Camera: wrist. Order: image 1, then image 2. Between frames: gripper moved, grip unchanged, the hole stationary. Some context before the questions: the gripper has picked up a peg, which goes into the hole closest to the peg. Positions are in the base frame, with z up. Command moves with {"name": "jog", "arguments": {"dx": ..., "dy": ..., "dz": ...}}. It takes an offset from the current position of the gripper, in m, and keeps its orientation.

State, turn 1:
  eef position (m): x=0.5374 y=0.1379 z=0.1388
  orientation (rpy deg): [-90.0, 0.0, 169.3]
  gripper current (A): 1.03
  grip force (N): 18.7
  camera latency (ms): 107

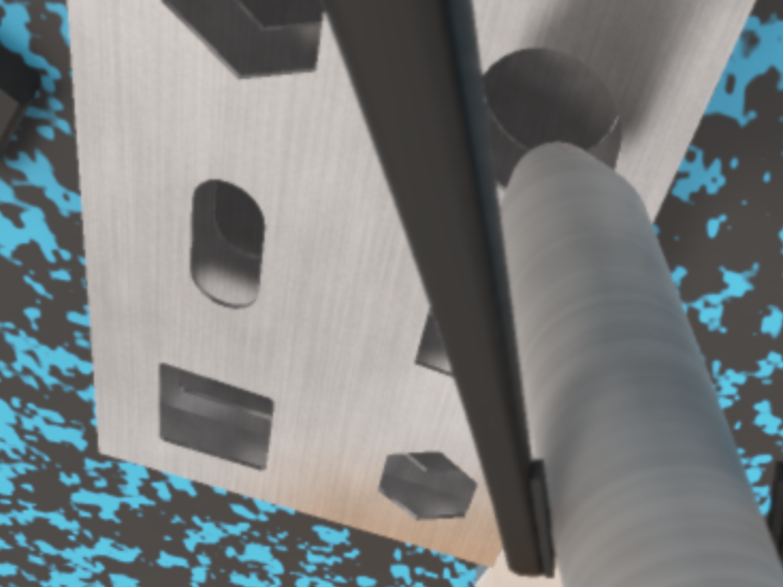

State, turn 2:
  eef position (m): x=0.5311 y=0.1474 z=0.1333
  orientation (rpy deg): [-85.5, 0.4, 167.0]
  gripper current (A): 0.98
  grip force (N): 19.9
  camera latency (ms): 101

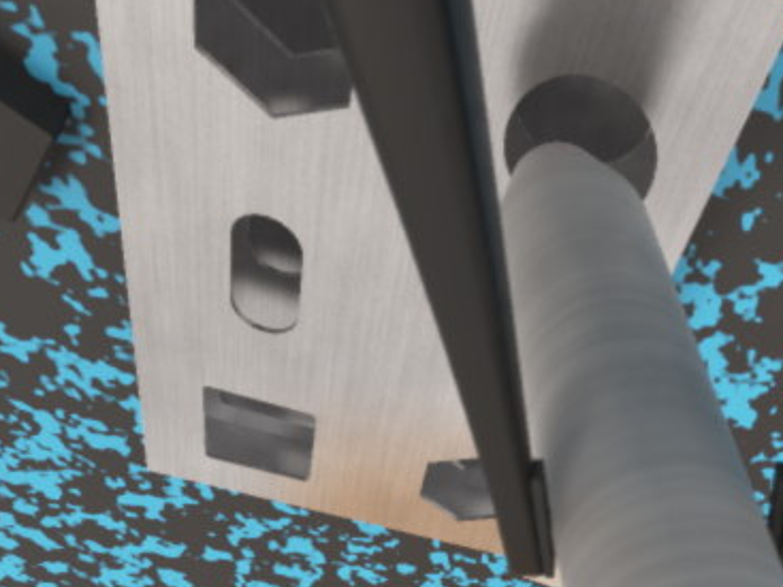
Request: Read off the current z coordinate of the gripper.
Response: 0.1333 m
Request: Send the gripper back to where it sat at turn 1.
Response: {"name": "jog", "arguments": {"dx": 0.0063, "dy": -0.0095, "dz": 0.0055}}
